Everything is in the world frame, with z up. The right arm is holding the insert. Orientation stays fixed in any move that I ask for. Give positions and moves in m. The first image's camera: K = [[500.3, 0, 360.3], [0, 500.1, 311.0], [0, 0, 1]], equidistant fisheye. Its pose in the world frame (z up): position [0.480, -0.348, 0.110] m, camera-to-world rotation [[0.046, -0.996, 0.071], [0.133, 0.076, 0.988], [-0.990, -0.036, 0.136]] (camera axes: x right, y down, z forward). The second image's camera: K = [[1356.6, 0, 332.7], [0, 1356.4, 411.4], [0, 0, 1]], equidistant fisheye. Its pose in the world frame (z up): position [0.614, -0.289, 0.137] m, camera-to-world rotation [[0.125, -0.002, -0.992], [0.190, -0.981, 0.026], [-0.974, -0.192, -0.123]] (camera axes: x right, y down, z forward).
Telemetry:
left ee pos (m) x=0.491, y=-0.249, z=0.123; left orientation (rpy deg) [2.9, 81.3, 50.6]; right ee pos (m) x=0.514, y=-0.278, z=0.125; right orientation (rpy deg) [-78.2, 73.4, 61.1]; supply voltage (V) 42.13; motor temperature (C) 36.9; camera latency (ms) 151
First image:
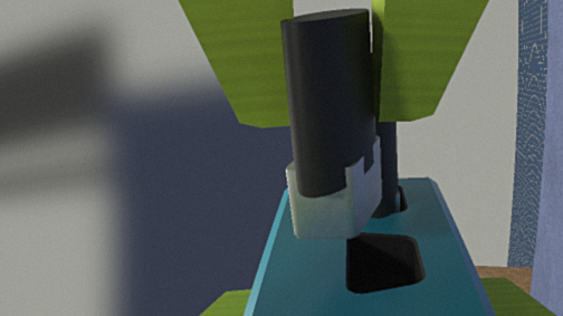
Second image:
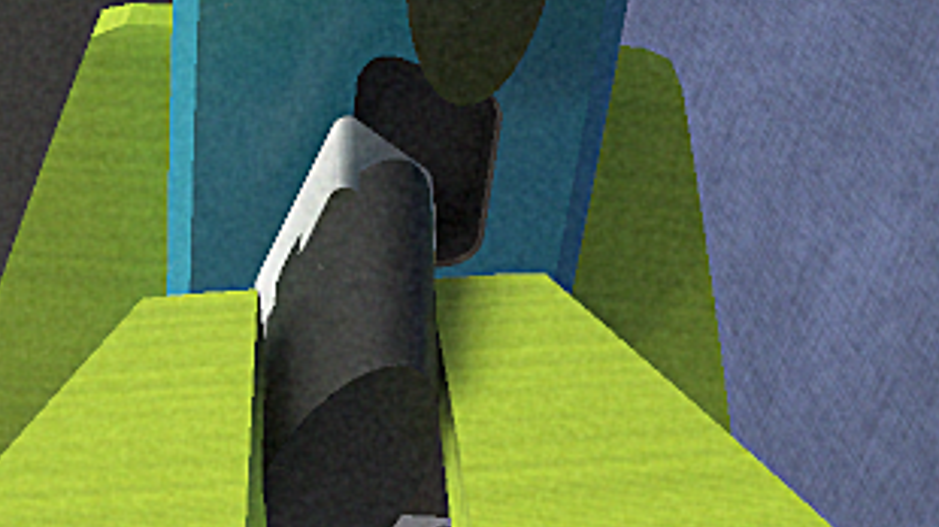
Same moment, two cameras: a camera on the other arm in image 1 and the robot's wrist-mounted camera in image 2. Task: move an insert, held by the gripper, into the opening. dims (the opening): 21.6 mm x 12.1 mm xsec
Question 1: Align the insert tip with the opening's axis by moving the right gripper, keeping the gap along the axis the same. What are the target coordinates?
x=0.515, y=-0.277, z=0.119

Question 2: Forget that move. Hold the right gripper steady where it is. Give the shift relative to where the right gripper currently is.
x=0.000, y=0.000, z=0.000
